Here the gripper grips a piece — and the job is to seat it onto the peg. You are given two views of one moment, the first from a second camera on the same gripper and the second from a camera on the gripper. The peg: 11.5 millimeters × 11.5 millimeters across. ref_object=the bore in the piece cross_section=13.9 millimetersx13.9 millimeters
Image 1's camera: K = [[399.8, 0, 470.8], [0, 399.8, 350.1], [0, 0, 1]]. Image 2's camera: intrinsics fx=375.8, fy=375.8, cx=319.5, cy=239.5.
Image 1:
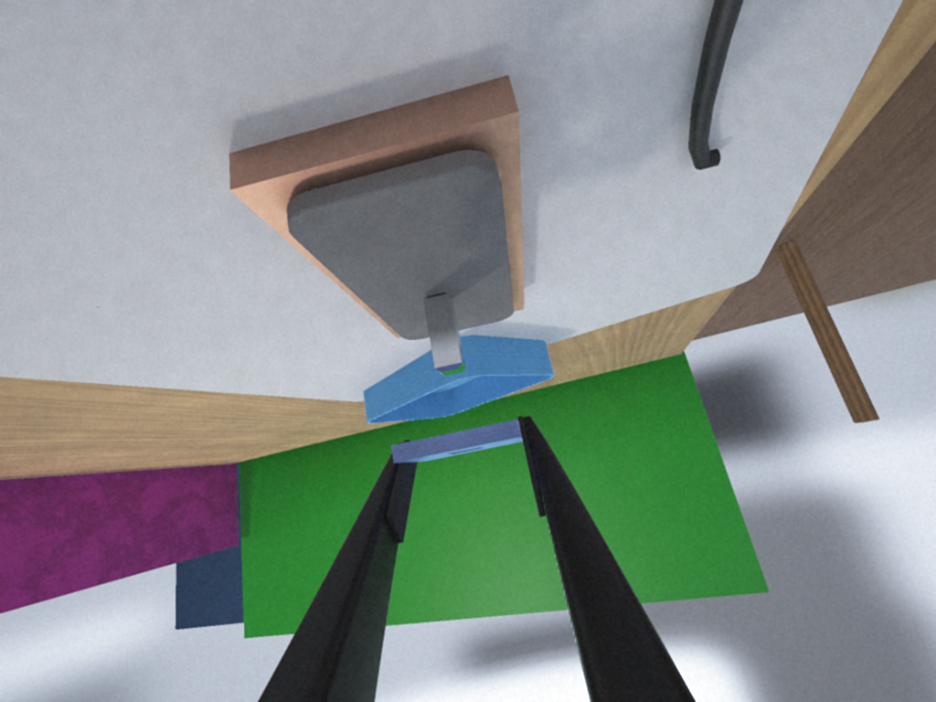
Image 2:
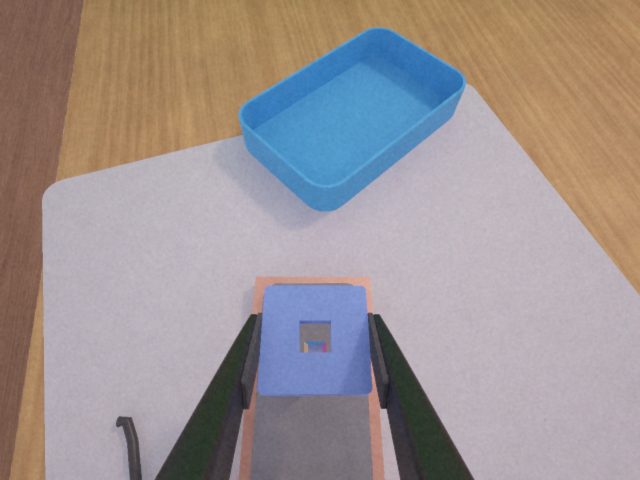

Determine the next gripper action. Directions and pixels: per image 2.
It's lined up and straight, so push it straight on.
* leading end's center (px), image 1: (463, 435)
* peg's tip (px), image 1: (451, 372)
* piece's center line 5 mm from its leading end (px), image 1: (465, 448)
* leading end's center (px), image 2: (315, 339)
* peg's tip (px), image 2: (315, 352)
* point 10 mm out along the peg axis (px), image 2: (315, 347)
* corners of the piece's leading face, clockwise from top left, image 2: (266, 290), (364, 290), (370, 395), (259, 395)
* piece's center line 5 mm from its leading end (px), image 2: (315, 336)
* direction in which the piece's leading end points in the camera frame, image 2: [-0.01, 0.47, 0.88]
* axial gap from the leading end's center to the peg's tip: 26.9 mm
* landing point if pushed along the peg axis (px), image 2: (315, 352)
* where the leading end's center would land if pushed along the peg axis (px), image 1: (451, 372)
